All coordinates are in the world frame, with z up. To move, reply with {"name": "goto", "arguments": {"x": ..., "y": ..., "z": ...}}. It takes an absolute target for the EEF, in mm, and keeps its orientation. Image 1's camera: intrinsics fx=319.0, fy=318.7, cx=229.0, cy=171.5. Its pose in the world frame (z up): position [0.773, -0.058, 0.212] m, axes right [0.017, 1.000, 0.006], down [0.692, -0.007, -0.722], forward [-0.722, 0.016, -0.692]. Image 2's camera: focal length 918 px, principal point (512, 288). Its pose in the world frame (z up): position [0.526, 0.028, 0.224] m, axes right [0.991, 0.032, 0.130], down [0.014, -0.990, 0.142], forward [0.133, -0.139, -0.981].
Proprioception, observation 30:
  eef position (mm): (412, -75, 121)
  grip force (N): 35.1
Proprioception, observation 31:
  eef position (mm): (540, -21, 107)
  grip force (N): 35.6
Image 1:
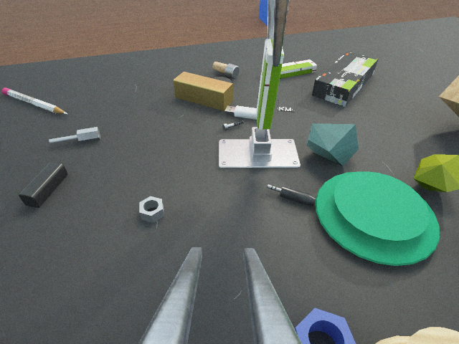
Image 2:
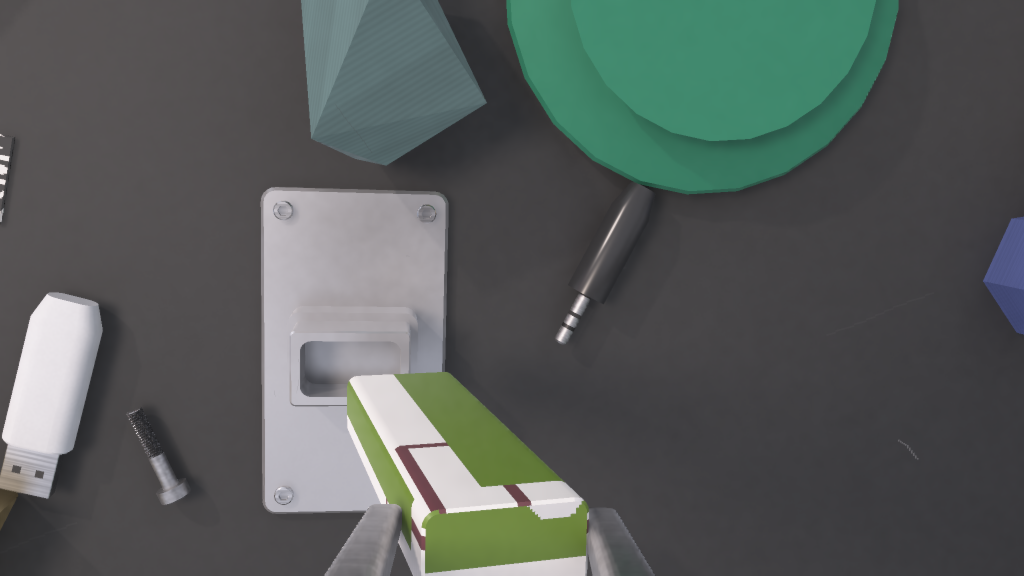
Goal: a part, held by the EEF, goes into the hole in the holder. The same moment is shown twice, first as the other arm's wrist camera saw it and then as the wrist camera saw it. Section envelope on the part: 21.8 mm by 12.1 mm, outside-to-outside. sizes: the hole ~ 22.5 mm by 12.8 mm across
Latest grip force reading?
35.6 N

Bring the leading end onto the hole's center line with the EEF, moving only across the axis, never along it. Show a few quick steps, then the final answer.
Now at (540, -21, 107)
Move by (-11, 1, 0)
x: 540 - 11 = 529
y: -21 + 1 = -20
z: 107 + 0 = 107
=> {"name": "goto", "arguments": {"x": 529, "y": -20, "z": 107}}

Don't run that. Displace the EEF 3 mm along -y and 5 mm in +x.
{"name": "goto", "arguments": {"x": 545, "y": -24, "z": 107}}
